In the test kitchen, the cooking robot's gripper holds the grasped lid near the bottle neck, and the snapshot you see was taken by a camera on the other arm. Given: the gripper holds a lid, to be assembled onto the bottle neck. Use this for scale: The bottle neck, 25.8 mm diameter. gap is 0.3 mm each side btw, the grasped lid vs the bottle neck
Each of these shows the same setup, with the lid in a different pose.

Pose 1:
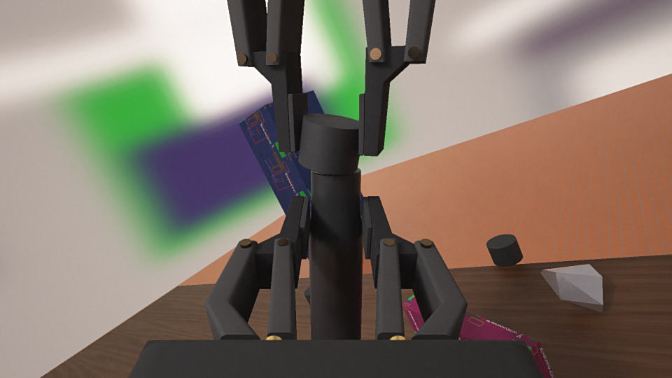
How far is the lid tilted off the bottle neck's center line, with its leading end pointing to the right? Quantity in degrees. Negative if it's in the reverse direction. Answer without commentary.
-8
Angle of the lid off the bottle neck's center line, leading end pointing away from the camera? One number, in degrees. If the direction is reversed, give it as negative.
8
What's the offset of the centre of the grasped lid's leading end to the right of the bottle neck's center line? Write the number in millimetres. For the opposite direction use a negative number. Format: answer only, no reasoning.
-4.0
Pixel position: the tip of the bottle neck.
(335, 169)
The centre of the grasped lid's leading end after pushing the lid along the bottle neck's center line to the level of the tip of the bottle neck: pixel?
(328, 169)
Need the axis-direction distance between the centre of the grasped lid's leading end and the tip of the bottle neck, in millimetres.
3.0 mm

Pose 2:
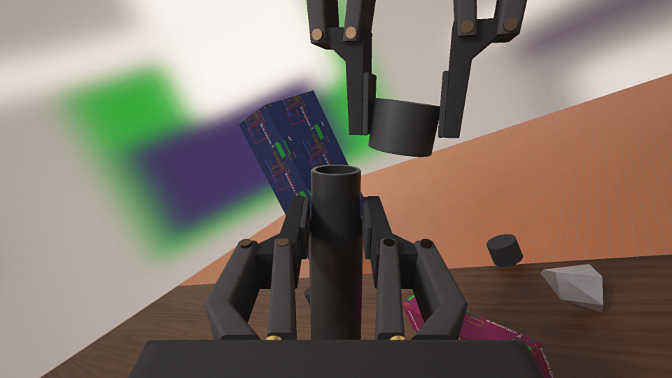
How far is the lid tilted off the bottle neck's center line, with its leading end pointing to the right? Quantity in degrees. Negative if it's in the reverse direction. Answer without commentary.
-7
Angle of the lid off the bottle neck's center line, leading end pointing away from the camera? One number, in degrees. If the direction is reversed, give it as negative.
1
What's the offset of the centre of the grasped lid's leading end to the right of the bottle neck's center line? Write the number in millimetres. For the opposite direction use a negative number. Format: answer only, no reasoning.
30.8
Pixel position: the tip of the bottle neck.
(335, 169)
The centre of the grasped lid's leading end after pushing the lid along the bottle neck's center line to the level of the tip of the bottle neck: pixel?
(398, 173)
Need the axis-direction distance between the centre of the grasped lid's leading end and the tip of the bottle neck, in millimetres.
11.5 mm

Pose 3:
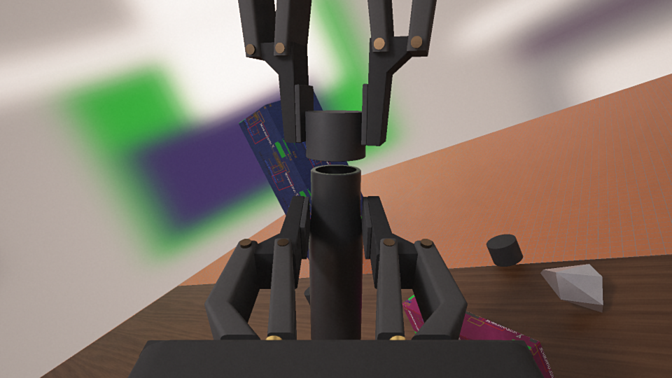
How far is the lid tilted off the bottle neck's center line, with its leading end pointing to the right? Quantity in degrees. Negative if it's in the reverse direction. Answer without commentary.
0
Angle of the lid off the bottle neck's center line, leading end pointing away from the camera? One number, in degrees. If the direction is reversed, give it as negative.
0
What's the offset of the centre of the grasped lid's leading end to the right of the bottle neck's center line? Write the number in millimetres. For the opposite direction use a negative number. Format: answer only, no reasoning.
0.0
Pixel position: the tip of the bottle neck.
(335, 169)
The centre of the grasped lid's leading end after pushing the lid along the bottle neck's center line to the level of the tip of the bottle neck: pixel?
(336, 169)
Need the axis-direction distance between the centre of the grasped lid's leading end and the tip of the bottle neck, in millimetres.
6.8 mm

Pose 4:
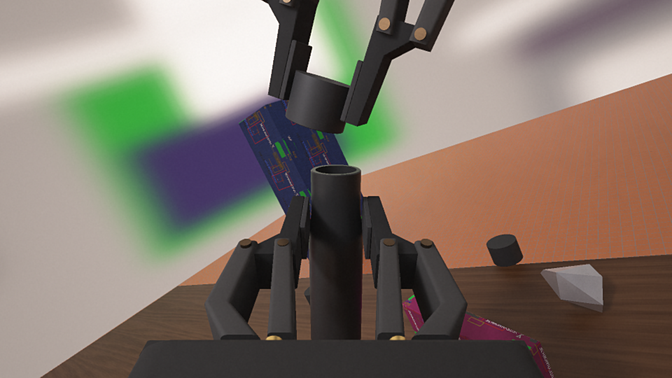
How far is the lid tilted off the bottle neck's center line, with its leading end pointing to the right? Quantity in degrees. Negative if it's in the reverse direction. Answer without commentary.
-16
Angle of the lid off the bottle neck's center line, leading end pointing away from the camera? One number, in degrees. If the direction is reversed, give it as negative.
6
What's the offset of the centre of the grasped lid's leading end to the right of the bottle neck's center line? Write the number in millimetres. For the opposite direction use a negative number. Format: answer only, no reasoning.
-10.7
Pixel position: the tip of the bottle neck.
(335, 169)
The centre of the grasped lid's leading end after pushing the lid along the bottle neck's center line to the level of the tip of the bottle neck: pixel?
(315, 168)
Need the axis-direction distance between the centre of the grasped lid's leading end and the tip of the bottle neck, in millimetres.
22.7 mm

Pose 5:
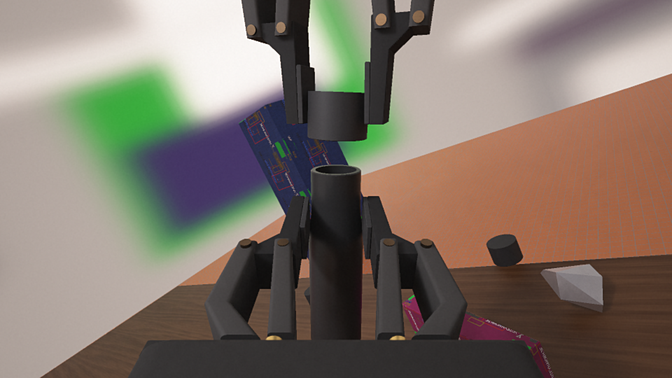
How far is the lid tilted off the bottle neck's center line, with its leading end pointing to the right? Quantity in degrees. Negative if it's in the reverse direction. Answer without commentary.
-2
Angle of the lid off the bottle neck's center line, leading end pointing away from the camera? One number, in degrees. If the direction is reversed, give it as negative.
0
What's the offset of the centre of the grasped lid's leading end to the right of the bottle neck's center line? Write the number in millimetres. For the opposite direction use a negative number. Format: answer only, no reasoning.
0.7
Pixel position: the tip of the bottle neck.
(335, 169)
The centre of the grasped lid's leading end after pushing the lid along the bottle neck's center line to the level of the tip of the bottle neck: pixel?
(337, 168)
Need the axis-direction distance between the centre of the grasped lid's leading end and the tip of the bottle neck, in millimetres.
15.9 mm
